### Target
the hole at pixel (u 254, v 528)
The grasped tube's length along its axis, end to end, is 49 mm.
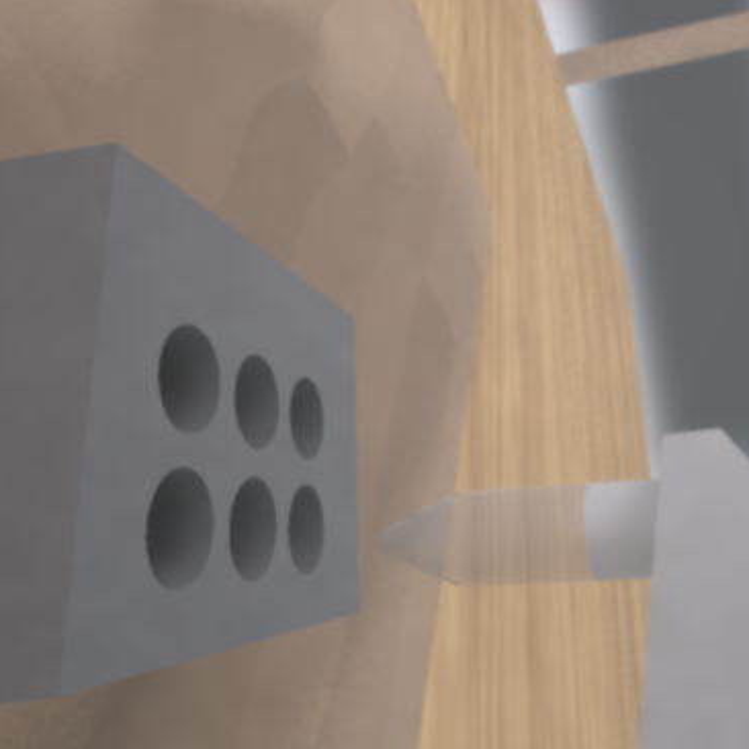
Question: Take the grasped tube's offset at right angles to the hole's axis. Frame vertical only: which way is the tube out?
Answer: Toward the bottom

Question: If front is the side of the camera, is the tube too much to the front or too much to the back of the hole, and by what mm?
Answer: Too much to the front, 7 mm.

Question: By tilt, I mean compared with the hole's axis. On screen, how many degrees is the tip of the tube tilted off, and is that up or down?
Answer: 3.5°, up

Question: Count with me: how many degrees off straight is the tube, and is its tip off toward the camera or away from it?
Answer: 3.9 degrees, away from the camera.

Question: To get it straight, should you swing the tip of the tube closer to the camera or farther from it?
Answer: closer
